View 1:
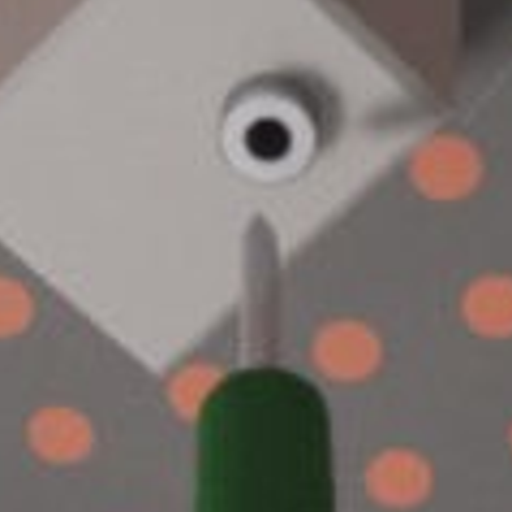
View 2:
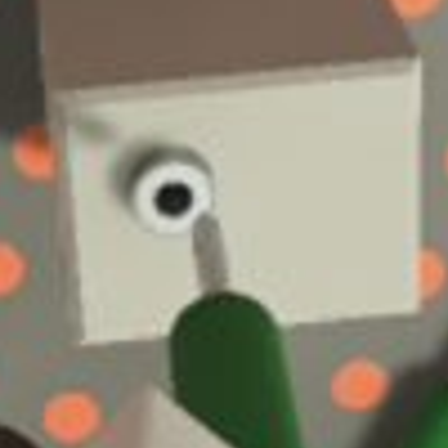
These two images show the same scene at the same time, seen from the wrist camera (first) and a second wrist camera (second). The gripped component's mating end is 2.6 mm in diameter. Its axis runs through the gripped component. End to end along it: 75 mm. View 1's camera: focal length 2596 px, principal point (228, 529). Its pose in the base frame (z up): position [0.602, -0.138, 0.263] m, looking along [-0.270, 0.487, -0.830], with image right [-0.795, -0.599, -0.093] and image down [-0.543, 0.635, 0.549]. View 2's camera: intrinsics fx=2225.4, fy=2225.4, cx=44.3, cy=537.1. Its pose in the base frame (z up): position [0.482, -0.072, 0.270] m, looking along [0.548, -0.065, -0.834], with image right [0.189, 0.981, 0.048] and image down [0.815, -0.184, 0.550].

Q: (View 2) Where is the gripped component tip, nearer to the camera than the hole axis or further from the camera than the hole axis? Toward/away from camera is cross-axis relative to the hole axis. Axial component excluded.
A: Nearer

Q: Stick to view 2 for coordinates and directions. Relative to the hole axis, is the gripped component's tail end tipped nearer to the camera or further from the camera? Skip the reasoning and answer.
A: Nearer
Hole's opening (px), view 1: (268, 139)
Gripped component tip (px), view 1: (258, 213)
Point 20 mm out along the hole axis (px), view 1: (243, 273)
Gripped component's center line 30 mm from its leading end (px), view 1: (263, 452)
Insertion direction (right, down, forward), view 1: [0.09, -0.55, 0.83]
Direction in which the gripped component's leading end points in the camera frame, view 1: [0.00, -0.57, 0.82]
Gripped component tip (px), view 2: (203, 212)
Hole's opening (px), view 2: (173, 199)
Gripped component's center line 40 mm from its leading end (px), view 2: (236, 422)
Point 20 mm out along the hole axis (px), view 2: (198, 307)
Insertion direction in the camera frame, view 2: [-0.05, -0.55, 0.83]
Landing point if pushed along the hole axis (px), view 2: (195, 179)
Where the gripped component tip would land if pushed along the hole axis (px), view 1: (266, 172)
